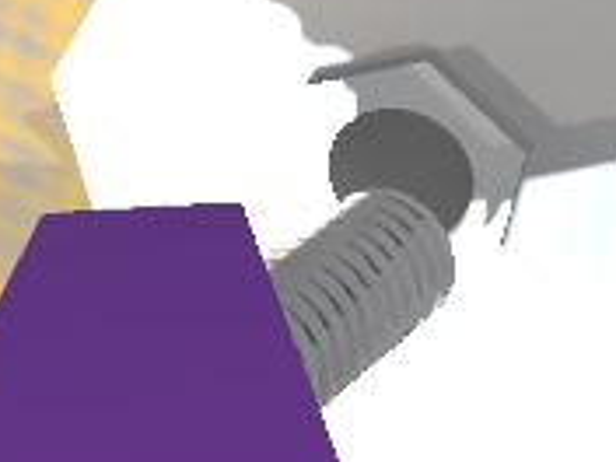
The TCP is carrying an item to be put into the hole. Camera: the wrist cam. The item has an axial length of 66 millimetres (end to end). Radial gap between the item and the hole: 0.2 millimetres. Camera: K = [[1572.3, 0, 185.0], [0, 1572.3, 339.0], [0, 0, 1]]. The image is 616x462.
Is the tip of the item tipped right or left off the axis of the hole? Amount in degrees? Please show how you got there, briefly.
Tip at x=394, y=252
10 mm back along its center line: x=343, y=291
If it were straight, that would be at x=368, y=303
The difference has a component of 27.2 px left
At about 9.82 px/mm, that's 27.2 / 9.82 = 2.8 mm
Its rear end leans asin(2.8 / 10) = 16° that way, so its tip points right
=> 16° right

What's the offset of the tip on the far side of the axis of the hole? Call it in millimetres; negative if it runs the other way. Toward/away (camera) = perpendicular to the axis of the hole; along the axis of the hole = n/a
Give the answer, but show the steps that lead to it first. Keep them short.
Tip at x=394, y=252, hole at x=399, y=176
Gap along the axis ≈ 7.6 mm
Pushed straight in, it lands at x=412, y=215
Its miss has a component of 28.9 px farther from the camera
Scale that way ≈ 7.66 px/mm
Offset = 28.9 / 7.66 = 3.8 mm
=> 3.8

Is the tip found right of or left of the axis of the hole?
right
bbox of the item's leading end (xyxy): [337, 189, 454, 313]
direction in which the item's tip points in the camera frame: [0.61, -0.44, 0.66]
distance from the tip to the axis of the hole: 5.0 mm
